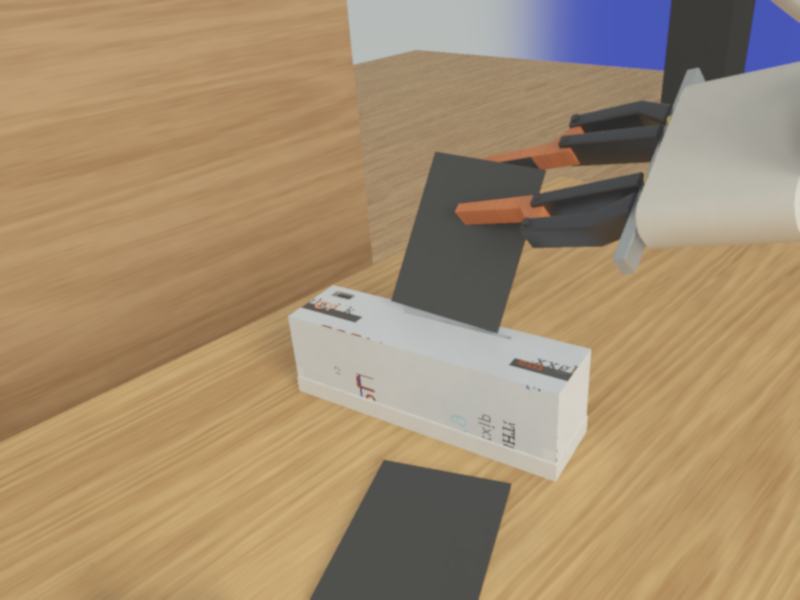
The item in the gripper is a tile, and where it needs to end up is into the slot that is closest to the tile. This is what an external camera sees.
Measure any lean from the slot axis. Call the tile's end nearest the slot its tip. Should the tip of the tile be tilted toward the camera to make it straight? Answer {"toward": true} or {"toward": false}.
{"toward": false}
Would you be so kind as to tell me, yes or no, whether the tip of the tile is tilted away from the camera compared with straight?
No
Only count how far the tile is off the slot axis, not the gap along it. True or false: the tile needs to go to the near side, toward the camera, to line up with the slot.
True
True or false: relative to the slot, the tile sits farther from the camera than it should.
True
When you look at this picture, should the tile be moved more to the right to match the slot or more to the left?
right
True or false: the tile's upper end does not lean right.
false
